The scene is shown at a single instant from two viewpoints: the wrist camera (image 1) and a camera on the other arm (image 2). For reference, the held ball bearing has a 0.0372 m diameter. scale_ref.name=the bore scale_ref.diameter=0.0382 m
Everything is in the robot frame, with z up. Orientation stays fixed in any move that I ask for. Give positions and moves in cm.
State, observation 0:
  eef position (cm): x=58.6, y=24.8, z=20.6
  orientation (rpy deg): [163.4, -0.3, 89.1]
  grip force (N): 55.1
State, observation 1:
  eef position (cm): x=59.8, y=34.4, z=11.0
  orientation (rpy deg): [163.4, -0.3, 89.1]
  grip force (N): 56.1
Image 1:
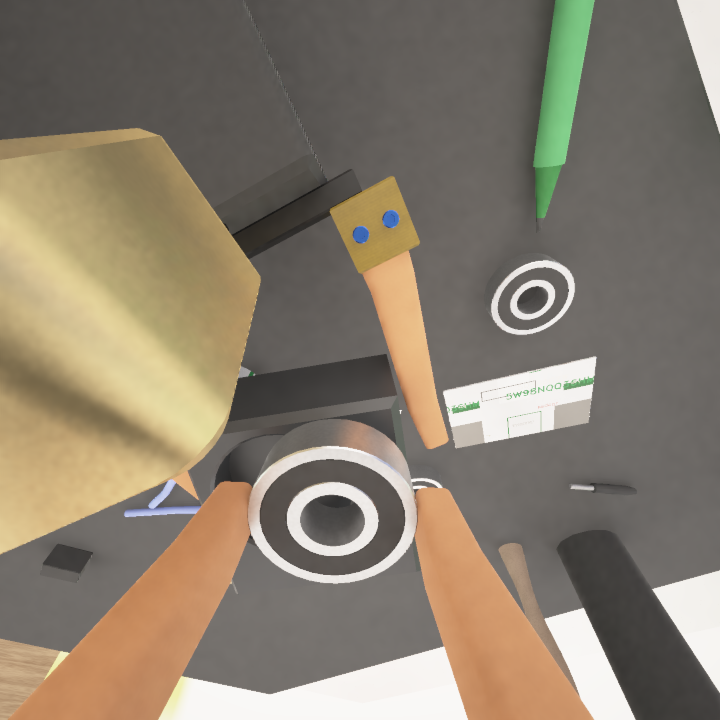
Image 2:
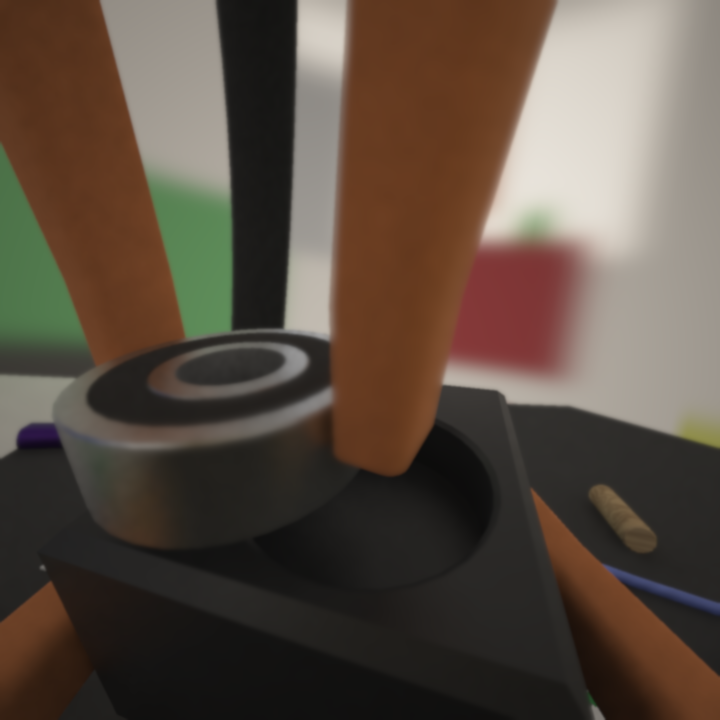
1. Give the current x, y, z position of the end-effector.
x=59.8, y=34.4, z=11.0

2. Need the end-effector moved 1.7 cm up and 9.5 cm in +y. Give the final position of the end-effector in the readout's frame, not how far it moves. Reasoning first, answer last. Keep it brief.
Now at x=59.8, y=34.4, z=11.0
Move by x=0.0, y=9.5, z=1.7
x: 59.8 + 0.0 = 59.8
y: 34.4 + 9.5 = 43.9
z: 11.0 + 1.7 = 12.7
So: x=59.8, y=43.9, z=12.7
